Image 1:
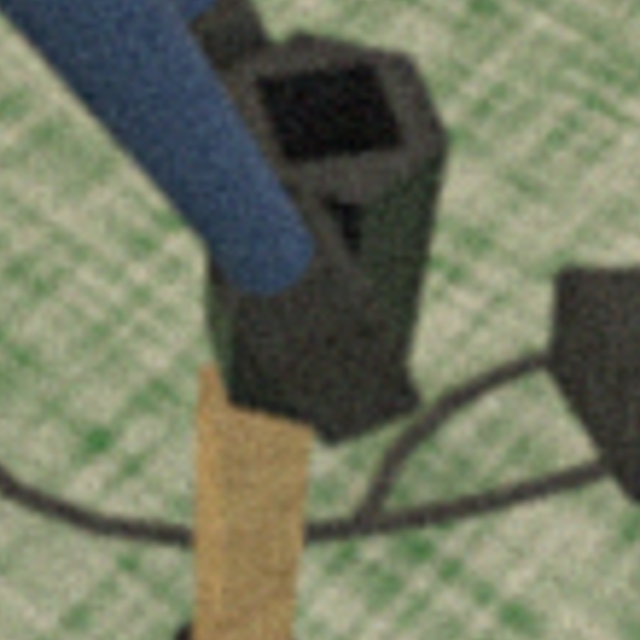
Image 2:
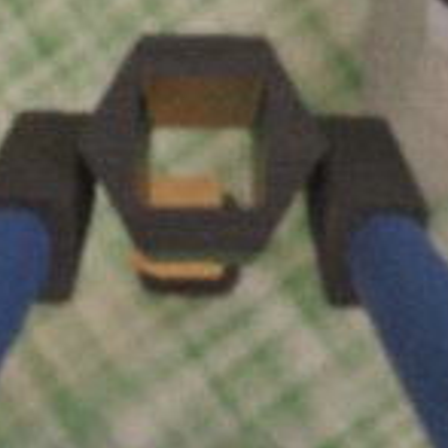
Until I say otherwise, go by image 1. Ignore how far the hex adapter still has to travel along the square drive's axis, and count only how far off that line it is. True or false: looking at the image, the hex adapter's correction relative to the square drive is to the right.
False

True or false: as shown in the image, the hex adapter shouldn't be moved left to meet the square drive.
False

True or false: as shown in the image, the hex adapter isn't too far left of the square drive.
True

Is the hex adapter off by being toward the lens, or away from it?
Toward the lens, 1 mm.

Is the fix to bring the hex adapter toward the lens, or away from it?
Away from the lens, 1 mm.
